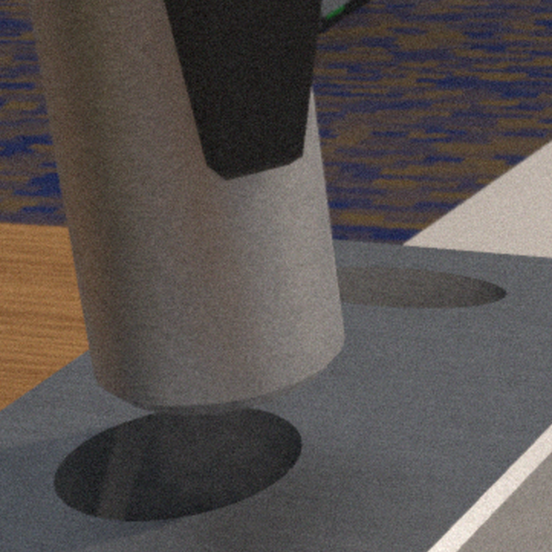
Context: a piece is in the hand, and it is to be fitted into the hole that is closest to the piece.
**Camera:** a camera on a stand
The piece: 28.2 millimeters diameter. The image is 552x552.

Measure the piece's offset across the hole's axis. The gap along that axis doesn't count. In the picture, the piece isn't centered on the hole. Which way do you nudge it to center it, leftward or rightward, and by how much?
Leftward, 7 mm

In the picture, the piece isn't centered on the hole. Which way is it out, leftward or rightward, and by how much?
Rightward, 7 mm
